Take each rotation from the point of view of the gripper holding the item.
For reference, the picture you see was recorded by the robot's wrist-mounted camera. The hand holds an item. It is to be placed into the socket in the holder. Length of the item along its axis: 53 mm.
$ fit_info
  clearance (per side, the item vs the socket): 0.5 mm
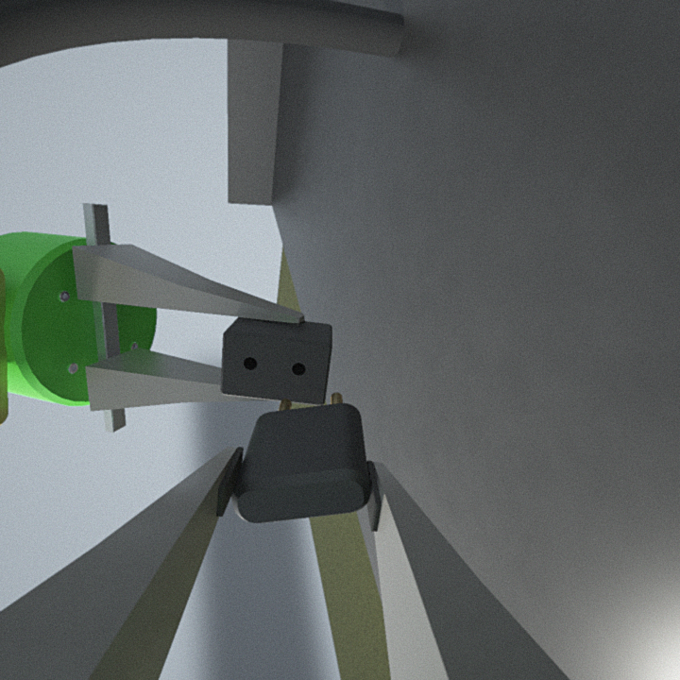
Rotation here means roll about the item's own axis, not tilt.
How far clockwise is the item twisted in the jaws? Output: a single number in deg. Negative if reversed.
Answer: -15

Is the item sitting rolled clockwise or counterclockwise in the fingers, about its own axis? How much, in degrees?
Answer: 15° counterclockwise

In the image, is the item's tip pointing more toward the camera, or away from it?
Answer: away
